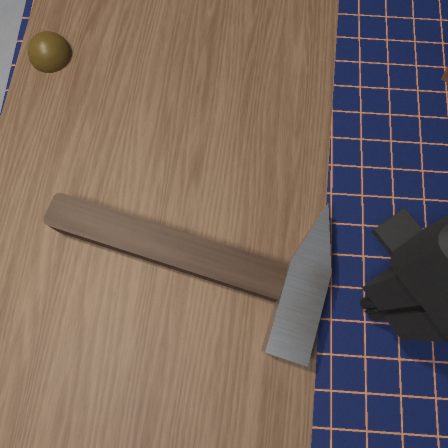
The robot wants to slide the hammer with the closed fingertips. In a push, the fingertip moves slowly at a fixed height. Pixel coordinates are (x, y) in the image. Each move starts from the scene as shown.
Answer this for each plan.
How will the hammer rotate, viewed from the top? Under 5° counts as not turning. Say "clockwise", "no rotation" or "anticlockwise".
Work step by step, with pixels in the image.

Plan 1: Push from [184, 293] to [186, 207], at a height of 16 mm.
Center of mass: [287, 290]
Looking along the push, its line passes 77 mm left of the center of mass.
Pushing on the left turns it clockwise.
Answer: clockwise

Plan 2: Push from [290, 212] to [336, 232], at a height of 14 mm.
Center of mass: [287, 290]
Looking along the push, its line passes 58 mm left of the center of mass.
Pushing on the left turns it clockwise.
Answer: clockwise

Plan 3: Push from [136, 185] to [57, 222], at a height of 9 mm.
Center of mass: [287, 290]
Looking along the push, its line passes 131 mm right of the center of mass.
Pushing on the right turns it counterclockwise.
Answer: anticlockwise

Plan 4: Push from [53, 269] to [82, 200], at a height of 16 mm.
Center of mass: [287, 290]
Looking along the push, its line passes 174 mm left of the center of mass.
Pushing on the left turns it clockwise.
Answer: clockwise

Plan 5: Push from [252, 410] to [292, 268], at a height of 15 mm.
Center of mass: [287, 290]
The line of the push goes through the center of mass.
That leaves almost no lever to turn it.
Answer: no rotation

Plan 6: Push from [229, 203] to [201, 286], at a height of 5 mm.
Center of mass: [287, 290]
Looking along the push, its line passes 63 mm right of the center of mass.
Pushing on the right turns it counterclockwise.
Answer: anticlockwise
